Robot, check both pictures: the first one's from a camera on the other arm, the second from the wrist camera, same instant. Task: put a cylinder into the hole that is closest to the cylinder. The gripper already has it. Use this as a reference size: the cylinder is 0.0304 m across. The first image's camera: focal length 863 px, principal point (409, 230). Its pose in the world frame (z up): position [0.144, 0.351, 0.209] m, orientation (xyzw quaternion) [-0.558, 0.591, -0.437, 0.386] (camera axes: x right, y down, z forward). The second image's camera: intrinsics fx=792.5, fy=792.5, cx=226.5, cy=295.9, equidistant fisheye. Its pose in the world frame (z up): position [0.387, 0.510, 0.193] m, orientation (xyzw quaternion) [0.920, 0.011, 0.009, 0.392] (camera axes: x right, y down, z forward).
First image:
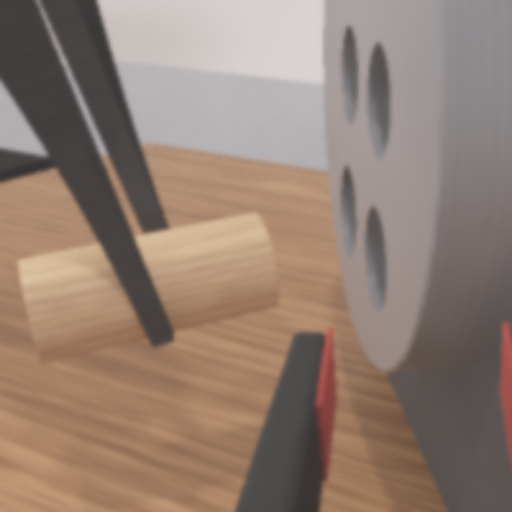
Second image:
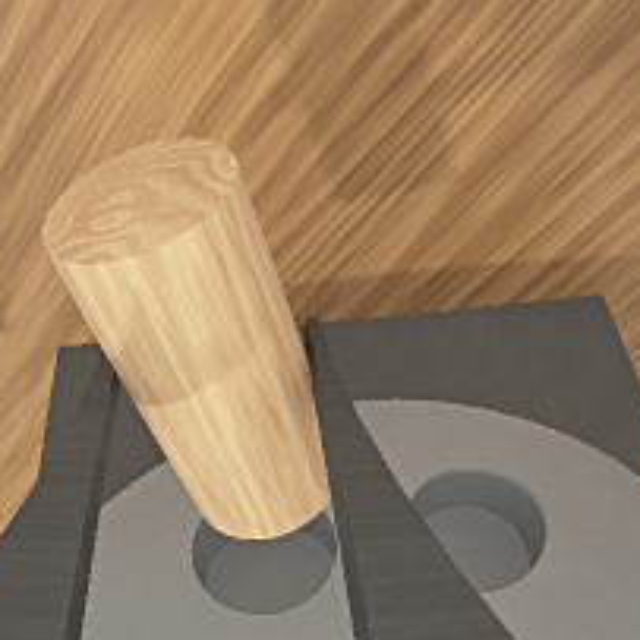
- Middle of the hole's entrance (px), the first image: (375, 259)
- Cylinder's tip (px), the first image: (264, 260)
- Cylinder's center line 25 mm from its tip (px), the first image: (184, 278)
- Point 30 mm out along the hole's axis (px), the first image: (280, 265)
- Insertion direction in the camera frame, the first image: [0.97, -0.05, 0.23]
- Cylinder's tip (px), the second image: (267, 474)
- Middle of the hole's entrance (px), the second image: (263, 547)
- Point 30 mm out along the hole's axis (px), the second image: (250, 485)
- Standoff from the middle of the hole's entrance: 35 mm
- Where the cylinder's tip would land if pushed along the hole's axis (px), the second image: (279, 547)
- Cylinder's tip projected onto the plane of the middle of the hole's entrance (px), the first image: (372, 254)

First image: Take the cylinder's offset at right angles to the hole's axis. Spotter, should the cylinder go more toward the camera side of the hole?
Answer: Yes

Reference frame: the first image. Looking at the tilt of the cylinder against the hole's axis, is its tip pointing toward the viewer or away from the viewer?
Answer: Away

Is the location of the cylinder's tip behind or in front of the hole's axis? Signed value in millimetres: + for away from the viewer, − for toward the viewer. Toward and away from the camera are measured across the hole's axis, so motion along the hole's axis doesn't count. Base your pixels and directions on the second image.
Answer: -1

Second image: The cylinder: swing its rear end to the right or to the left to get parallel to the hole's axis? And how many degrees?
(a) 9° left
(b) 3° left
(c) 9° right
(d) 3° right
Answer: c

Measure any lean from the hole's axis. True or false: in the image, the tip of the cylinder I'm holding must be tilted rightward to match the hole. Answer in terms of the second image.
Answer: False
